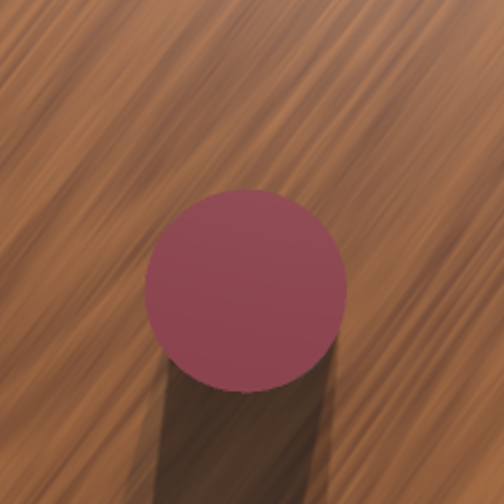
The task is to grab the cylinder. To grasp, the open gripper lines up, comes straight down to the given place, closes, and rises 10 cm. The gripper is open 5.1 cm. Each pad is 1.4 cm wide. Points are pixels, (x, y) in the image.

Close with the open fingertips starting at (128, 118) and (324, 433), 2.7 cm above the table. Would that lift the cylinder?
Yes
